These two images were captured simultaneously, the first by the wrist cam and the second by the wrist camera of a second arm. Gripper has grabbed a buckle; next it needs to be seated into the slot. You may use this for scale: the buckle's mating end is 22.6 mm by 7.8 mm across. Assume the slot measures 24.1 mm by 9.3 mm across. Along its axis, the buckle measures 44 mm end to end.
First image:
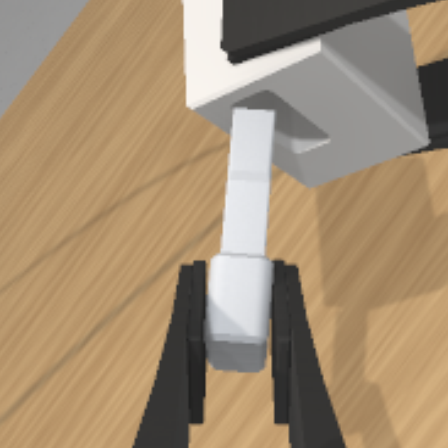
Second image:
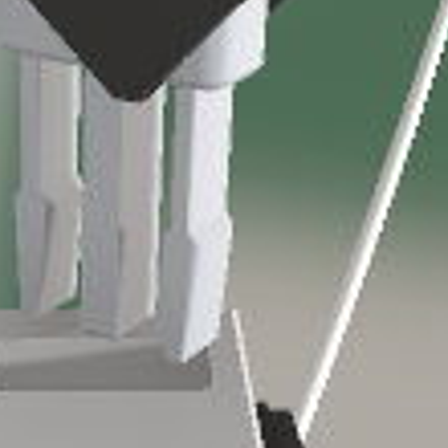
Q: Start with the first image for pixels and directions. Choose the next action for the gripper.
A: Tilt the buckle's rear end 8° right and 5° toward the camera, pivoting on its tip. Turn it 35° counterclockwise, as seen from its rear end. Shift the buckle 5.7 mm right. Then slide it straight in.
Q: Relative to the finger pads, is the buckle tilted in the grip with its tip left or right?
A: right
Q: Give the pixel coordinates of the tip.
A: (254, 134)
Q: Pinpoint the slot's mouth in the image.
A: (282, 123)
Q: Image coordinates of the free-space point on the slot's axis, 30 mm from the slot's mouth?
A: (295, 265)
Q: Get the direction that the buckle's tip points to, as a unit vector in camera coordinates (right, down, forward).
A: [0.09, -0.93, 0.36]
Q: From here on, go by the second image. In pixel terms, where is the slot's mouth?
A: (94, 364)
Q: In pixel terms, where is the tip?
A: (117, 324)
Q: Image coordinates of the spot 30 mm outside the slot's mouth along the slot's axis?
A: (101, 105)
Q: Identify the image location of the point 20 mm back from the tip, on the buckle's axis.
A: (123, 146)
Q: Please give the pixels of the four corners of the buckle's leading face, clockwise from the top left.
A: (19, 313), (60, 289), (219, 336), (181, 363)
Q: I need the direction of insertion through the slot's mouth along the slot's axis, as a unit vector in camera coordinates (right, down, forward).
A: [0.00, 0.82, 0.57]
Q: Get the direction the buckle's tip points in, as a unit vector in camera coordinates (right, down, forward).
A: [0.00, 0.90, 0.43]
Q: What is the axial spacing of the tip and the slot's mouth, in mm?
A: 1.5 mm
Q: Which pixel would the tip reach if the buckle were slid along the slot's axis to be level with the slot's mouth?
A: (117, 336)
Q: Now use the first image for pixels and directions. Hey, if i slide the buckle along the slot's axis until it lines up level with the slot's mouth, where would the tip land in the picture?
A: (253, 127)
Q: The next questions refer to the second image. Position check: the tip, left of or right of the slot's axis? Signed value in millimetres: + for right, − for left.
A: 2.3
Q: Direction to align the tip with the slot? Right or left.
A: left
